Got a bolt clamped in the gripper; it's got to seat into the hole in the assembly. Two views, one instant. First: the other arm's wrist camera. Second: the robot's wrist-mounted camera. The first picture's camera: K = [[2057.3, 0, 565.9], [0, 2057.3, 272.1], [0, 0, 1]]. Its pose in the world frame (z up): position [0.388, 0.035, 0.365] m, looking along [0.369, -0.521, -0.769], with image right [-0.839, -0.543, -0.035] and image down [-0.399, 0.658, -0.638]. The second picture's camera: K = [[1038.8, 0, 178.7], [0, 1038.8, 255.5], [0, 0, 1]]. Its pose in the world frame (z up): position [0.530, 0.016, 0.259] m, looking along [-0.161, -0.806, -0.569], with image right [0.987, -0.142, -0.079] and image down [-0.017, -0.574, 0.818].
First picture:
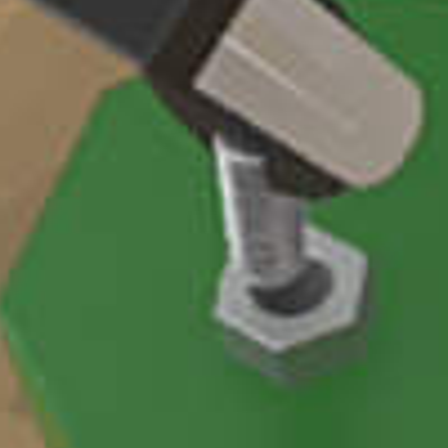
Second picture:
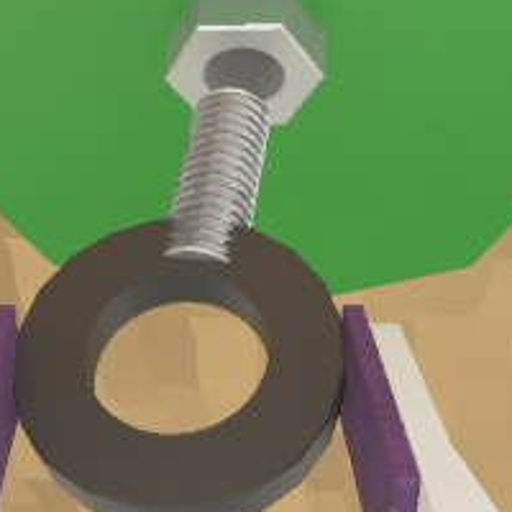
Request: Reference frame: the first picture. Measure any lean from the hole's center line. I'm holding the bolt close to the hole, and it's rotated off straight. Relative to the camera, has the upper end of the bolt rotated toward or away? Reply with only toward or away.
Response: toward
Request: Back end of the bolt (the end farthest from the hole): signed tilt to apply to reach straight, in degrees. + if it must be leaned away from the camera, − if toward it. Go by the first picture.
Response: 5°
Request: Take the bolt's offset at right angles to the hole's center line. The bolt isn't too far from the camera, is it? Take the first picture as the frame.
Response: No, it isn't.
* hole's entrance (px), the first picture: x=291, y=282
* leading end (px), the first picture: x=269, y=256
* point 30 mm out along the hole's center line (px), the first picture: x=256, y=122
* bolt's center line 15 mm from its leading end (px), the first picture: x=261, y=182
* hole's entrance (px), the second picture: x=243, y=79
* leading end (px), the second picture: x=233, y=112
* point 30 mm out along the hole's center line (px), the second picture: x=232, y=263
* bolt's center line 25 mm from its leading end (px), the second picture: x=198, y=274
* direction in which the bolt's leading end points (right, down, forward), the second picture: [0.19, -0.81, 0.55]
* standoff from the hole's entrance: 0.009 m
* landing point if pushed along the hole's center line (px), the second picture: x=236, y=62
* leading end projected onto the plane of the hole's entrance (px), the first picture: x=279, y=300
